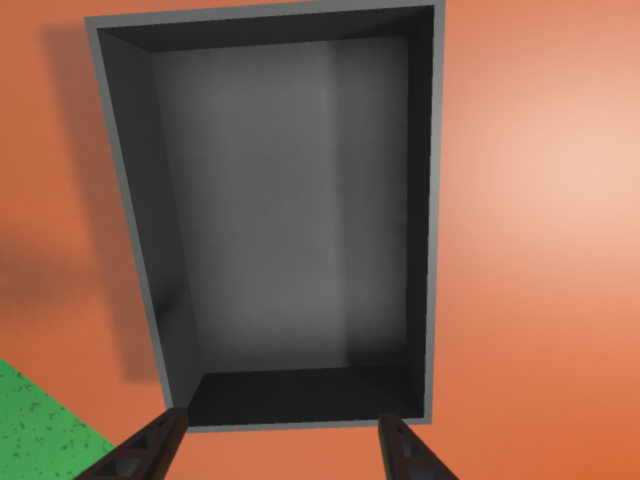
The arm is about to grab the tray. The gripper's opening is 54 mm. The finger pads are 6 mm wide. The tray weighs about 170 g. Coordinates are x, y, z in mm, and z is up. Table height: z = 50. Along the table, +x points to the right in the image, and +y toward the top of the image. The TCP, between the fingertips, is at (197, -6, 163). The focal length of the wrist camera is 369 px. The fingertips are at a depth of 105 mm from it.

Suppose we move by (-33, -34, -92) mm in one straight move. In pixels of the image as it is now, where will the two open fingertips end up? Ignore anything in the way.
(194, 342) and (292, 345)

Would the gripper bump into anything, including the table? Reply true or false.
true
